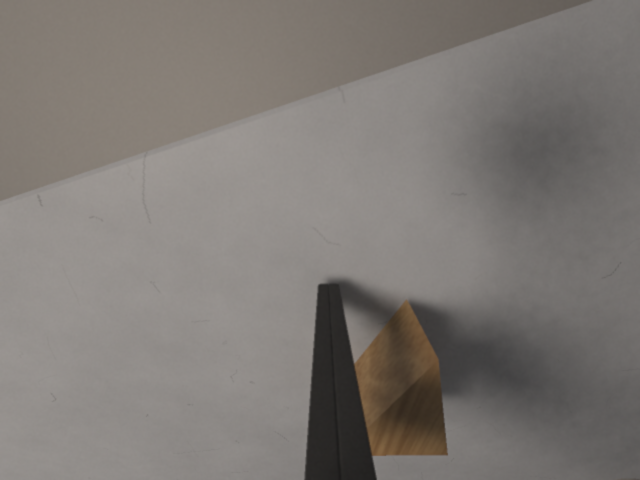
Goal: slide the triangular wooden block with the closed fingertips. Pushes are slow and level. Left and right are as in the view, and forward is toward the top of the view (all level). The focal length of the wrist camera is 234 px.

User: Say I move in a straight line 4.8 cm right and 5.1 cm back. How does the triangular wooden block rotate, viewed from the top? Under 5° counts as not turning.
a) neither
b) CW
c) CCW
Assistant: b
